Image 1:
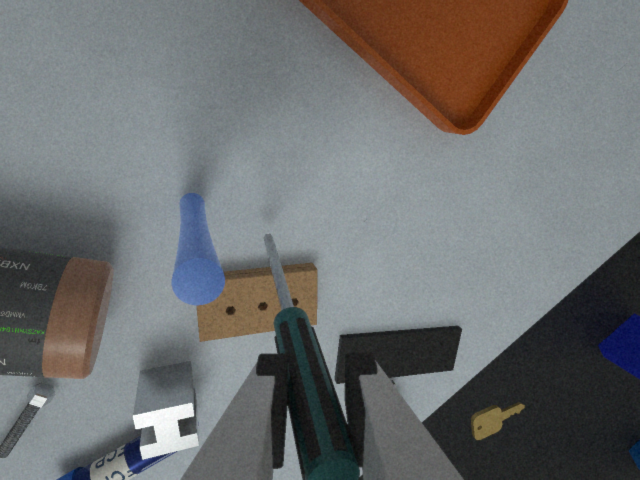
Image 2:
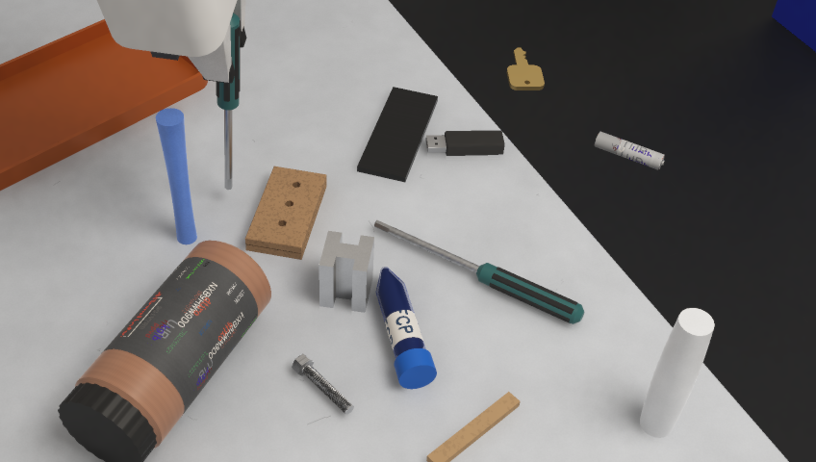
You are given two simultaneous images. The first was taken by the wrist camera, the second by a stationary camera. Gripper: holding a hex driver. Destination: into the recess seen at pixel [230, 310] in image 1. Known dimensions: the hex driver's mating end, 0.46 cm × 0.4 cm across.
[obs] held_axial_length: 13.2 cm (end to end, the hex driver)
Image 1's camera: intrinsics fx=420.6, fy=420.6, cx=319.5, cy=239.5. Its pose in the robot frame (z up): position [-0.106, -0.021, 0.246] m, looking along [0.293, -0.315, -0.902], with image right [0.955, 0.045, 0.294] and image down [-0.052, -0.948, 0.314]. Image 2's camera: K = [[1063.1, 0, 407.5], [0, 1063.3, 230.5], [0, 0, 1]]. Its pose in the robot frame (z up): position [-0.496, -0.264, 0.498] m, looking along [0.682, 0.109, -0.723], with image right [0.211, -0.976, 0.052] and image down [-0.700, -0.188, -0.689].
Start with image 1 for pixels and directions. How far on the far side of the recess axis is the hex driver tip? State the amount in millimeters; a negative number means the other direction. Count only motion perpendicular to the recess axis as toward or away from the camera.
-31.0
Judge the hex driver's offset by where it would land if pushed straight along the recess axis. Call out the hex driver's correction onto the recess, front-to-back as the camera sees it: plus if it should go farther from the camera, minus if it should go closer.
+31.0 mm
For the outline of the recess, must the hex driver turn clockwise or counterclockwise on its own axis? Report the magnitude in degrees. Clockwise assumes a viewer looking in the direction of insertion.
Hard to tell from this view: probably between 25° clockwise and 5° counterclockwise. I'd look again from closer, or from another side.
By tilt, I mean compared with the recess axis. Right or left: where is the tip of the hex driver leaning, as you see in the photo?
right
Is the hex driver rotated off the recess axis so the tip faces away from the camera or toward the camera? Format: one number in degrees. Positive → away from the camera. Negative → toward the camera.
-4
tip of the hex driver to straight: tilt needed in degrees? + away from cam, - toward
+4°
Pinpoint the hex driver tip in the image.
(268, 237)
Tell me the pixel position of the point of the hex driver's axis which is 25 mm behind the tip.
(274, 260)
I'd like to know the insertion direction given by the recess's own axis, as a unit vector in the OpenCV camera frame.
[-0.29, -0.31, 0.90]
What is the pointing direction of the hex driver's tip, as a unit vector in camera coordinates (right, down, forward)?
[-0.22, -0.41, 0.89]
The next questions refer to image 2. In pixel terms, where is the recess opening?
(282, 222)
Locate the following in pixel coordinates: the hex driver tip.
(228, 187)
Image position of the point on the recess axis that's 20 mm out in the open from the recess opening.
(280, 198)
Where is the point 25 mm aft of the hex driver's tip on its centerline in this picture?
(228, 159)
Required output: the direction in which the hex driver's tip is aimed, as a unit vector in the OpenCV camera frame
[-0.13, 0.62, 0.78]
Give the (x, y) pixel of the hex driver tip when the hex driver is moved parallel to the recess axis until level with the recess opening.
(228, 189)
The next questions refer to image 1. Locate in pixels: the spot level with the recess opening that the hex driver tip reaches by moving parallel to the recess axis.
(267, 236)
